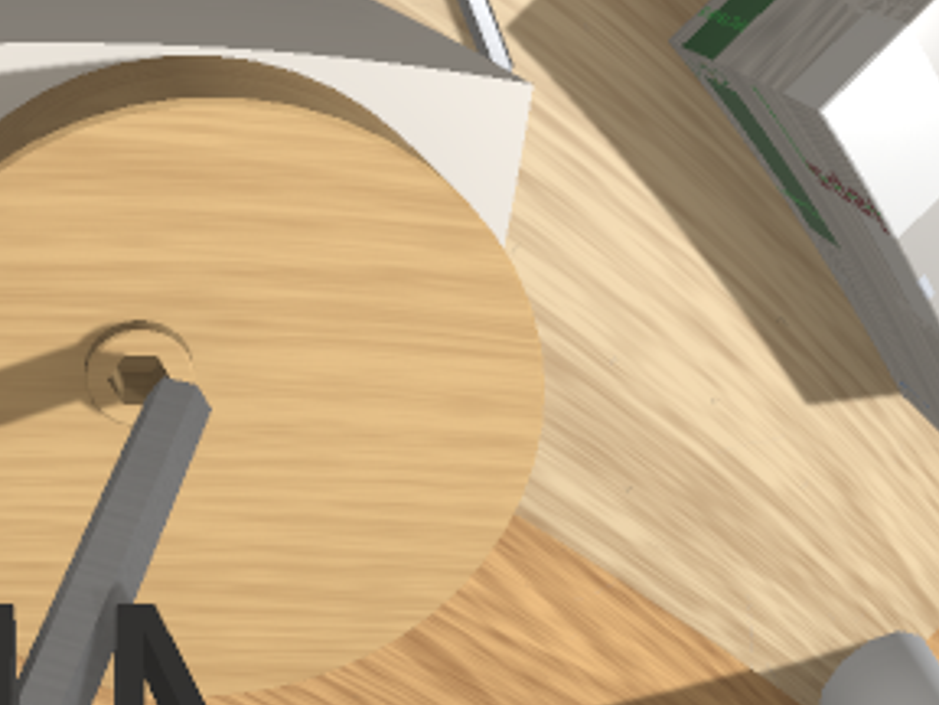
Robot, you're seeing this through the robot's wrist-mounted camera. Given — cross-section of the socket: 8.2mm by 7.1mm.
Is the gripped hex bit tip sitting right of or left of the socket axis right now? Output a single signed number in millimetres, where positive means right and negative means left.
4.7
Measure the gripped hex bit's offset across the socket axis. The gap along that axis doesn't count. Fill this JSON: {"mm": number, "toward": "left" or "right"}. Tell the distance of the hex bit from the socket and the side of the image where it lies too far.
{"mm": 4.7, "toward": "right"}
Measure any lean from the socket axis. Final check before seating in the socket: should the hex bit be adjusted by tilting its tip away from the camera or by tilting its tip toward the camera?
It should be adjusted by tilting its tip 15° away from the camera.
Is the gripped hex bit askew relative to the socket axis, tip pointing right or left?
right
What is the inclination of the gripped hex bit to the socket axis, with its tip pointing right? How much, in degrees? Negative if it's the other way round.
22
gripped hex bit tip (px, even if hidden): (180, 398)
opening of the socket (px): (140, 380)
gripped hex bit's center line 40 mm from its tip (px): (61, 674)
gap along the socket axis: 8.4 mm
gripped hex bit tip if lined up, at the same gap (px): (142, 412)
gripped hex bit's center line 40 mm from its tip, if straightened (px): (210, 613)
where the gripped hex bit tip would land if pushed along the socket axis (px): (176, 367)
